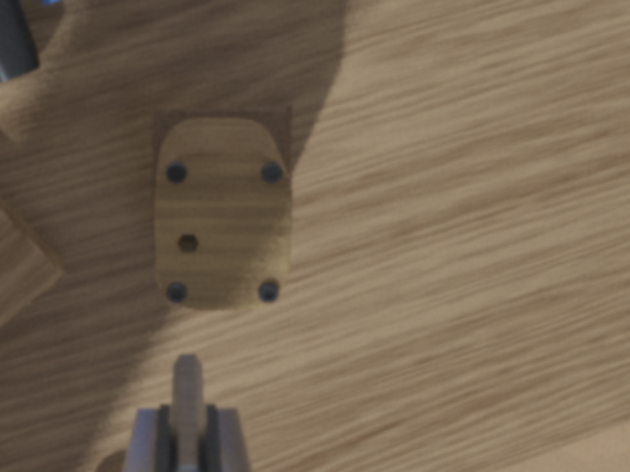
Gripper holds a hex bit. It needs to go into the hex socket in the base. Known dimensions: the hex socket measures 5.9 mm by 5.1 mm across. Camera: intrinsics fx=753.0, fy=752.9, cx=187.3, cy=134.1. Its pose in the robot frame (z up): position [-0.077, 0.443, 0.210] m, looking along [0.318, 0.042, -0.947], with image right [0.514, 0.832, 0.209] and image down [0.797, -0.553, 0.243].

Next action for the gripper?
It's lined up and straight, so push it straight in.
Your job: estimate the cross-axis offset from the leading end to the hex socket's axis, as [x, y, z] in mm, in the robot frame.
[-0.1, 0.0, 0.0]
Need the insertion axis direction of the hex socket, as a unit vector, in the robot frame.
[0.11, 0.18, -0.98]
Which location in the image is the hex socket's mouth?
[188, 243]
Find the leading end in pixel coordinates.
[187, 364]
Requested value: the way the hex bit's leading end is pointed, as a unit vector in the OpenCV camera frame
[0.00, -0.25, 0.97]
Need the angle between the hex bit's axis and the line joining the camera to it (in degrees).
31.3°
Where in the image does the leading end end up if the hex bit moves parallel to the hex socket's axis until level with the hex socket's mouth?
[188, 243]
